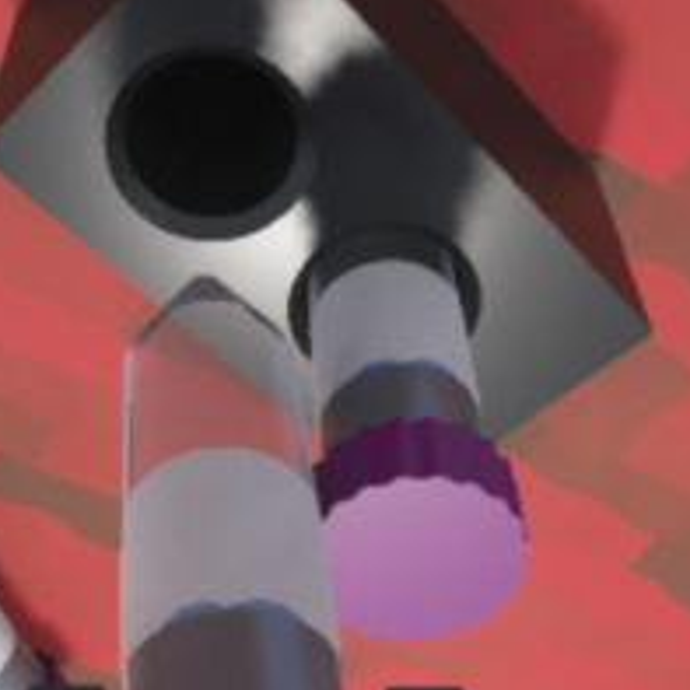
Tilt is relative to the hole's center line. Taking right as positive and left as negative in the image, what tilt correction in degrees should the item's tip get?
4°
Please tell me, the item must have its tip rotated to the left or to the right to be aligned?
To the right.
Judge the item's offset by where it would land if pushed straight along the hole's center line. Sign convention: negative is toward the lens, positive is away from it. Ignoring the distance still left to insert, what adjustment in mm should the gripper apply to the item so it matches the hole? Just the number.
-11.2
